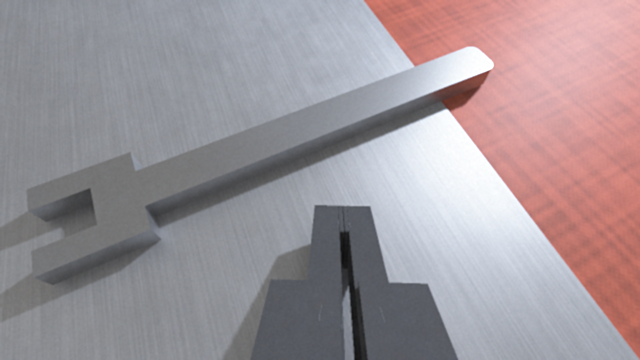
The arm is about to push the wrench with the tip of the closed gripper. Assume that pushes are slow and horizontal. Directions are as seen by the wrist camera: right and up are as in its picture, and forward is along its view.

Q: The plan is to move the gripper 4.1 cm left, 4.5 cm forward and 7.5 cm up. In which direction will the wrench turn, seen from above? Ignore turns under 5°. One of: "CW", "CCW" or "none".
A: CCW
